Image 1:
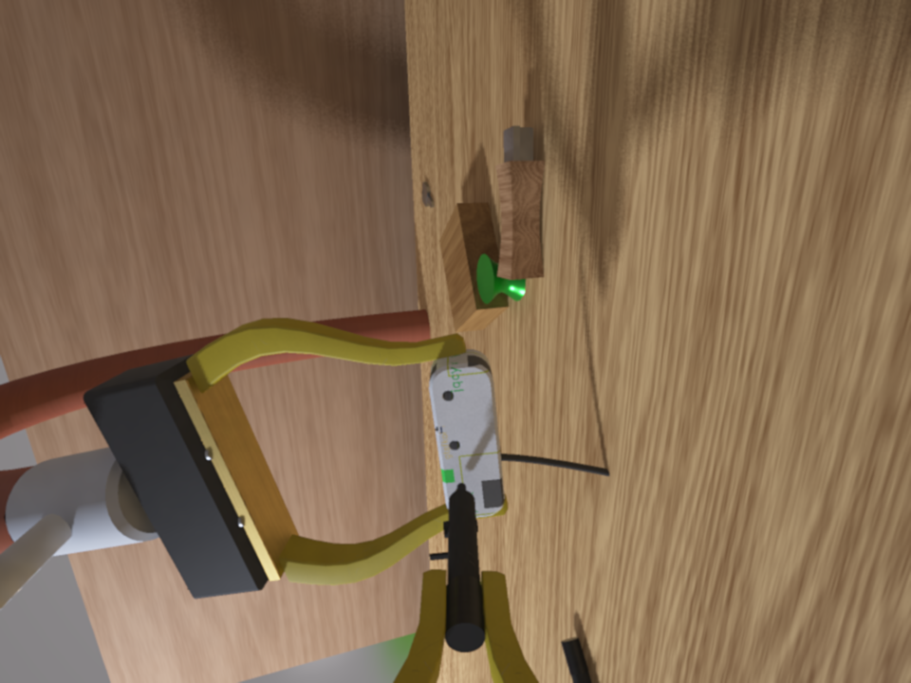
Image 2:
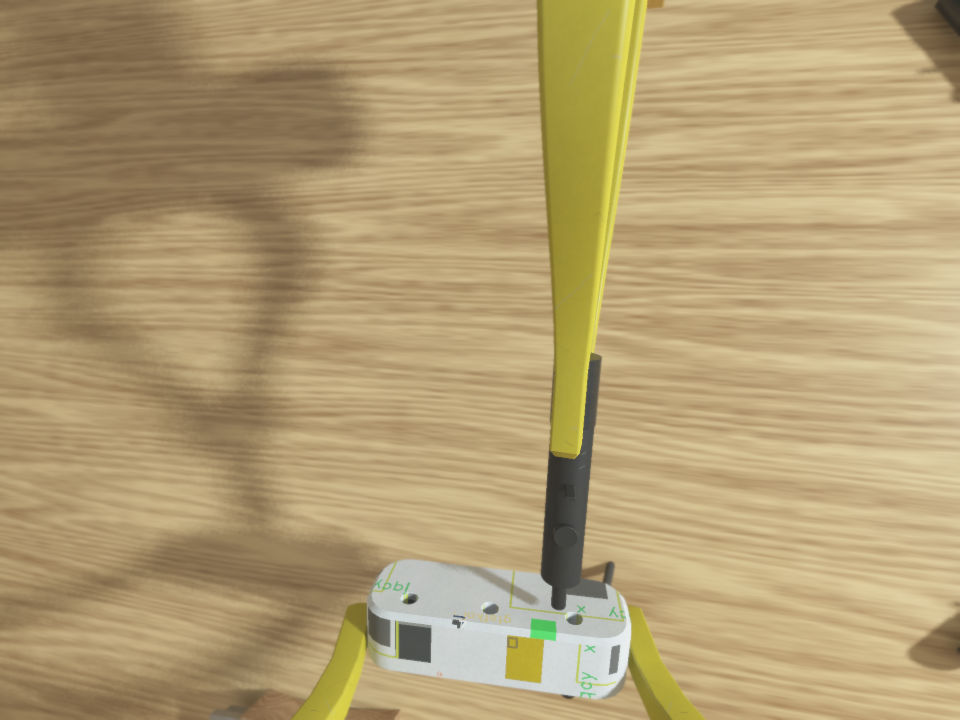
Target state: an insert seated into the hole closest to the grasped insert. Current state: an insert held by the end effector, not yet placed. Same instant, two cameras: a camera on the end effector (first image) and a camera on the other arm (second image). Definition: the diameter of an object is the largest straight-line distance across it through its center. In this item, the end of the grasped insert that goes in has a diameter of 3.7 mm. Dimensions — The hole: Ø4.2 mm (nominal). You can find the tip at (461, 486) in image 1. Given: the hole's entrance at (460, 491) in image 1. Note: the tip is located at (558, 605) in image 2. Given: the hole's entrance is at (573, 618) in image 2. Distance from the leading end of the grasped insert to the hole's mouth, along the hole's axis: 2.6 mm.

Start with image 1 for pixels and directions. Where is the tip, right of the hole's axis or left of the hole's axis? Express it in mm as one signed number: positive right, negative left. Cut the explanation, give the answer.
0
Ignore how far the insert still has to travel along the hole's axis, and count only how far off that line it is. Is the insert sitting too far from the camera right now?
No
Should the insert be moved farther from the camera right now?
Yes
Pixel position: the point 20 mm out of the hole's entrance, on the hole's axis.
(461, 526)
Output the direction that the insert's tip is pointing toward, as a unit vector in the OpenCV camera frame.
[0.00, -0.32, 0.95]
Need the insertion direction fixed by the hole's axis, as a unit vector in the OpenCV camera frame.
[0.00, -0.32, 0.95]
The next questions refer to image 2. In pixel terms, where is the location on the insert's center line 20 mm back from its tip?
(563, 532)
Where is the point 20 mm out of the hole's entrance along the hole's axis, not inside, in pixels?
(580, 545)
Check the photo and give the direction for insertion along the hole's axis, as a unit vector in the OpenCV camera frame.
[-0.03, 0.97, 0.22]
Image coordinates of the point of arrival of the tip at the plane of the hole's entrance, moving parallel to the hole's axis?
(557, 614)
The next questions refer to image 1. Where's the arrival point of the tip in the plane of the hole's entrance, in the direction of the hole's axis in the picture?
(461, 482)
